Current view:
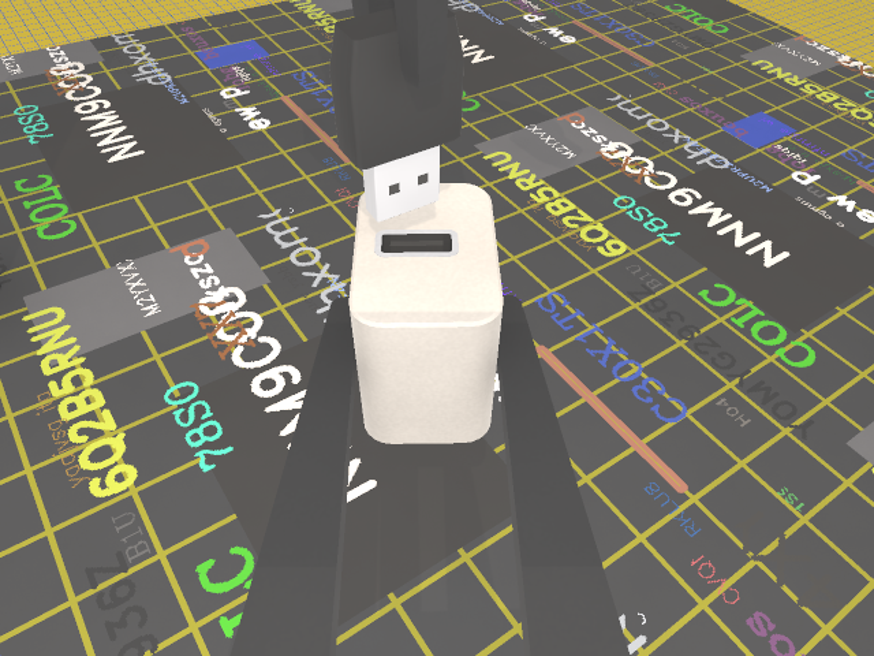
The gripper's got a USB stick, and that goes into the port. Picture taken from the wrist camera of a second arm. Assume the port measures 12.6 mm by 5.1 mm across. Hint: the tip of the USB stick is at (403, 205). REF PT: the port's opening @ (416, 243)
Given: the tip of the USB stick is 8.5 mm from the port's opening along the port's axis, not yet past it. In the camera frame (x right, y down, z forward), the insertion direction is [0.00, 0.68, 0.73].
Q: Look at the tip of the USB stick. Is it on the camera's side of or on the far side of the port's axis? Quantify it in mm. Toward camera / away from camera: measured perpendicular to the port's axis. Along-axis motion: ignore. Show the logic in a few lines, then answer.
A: Tip at (403, 205), port at (416, 243)
Gap along the axis ≈ 8.5 mm
Pushed straight in, it lands at (404, 243)
Its miss has a component of 0.3 px towards the camera
Scale that way ≈ 3.62 px/mm
Offset = 0.3 / 3.62 = 0.1 mm
=> 0.1 mm to the camera's side

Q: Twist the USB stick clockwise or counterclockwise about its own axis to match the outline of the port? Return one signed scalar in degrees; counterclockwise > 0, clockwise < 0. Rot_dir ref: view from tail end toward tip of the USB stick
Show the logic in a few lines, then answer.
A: Across its tip, its midline runs from (371, 216) to (433, 194)
Matched to the port, that would run from (367, 205) to (438, 204)
So it's rolled about 30° counterclockwise
=> -30
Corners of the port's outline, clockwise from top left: (381, 234), (451, 233), (452, 252), (380, 252)
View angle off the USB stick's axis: 53 deg
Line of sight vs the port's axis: 50 deg
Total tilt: 0 deg
